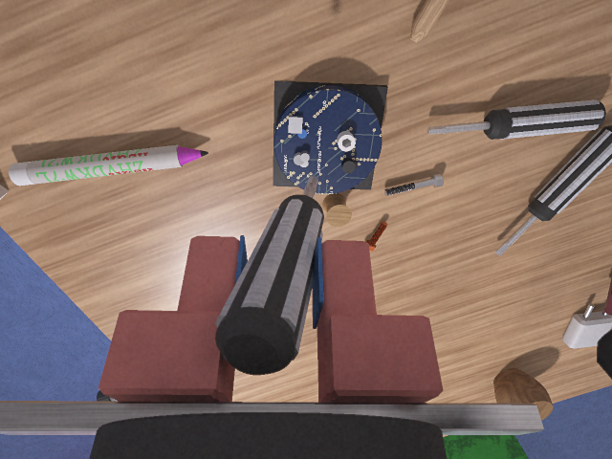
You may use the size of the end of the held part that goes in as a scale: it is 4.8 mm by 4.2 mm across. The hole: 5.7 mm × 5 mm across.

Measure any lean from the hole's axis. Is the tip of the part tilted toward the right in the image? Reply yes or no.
yes
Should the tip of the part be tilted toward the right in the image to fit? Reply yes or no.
no
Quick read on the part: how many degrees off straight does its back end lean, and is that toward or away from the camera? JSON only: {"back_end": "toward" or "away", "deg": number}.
{"back_end": "toward", "deg": 7.1}
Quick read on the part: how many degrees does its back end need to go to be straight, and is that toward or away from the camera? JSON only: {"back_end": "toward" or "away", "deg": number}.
{"back_end": "away", "deg": 7.1}
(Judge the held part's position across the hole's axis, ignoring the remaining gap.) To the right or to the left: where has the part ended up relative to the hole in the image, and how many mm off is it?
To the left, 21.0 mm
